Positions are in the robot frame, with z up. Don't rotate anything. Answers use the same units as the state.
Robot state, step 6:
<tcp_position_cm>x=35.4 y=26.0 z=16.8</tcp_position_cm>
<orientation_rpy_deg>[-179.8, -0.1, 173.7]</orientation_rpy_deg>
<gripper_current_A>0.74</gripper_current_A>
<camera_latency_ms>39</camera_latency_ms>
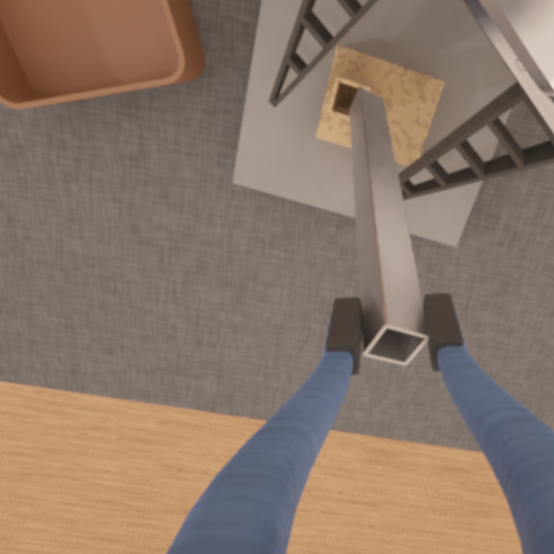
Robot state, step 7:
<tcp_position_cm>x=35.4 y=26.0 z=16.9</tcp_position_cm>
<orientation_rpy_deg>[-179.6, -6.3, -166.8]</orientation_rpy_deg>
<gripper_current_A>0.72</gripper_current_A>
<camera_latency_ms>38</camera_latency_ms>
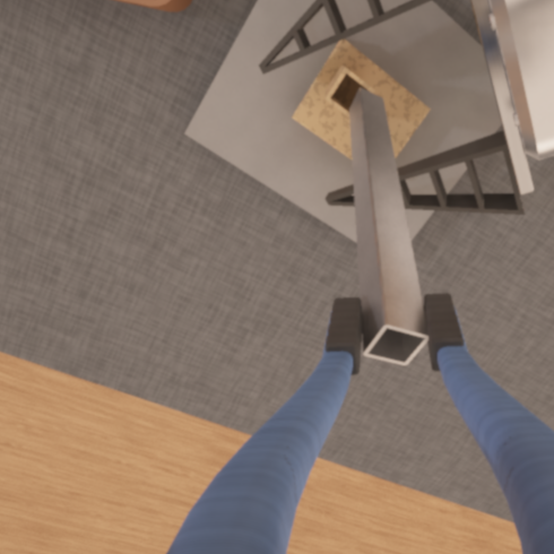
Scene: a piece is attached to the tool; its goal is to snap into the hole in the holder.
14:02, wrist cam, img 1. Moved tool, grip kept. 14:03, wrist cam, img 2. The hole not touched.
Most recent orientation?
[-179.6, -6.3, -166.8]

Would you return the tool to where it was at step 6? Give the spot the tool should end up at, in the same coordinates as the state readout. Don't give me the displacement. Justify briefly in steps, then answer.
Now at x=35.4 y=26.0 z=16.9
Move by x=0.0 y=0.0 z=-0.1
x: 35.4 + 0.0 = 35.4
y: 26.0 + 0.0 = 26.0
z: 16.9 - 0.1 = 16.8
=> x=35.4 y=26.0 z=16.8
